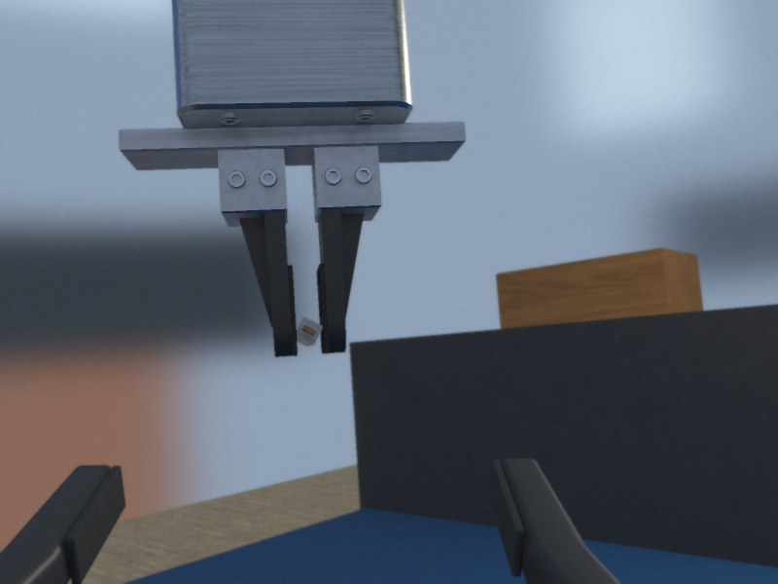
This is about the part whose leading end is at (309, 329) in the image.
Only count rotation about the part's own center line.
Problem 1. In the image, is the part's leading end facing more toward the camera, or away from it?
Toward

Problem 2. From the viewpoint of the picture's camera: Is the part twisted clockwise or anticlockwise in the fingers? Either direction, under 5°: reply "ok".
Clockwise

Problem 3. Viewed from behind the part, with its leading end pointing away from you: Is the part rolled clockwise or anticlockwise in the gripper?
Anticlockwise

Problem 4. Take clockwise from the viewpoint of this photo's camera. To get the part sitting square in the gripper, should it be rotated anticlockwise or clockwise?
Anticlockwise

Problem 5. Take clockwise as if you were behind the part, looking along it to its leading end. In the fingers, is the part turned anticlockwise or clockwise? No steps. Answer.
Anticlockwise
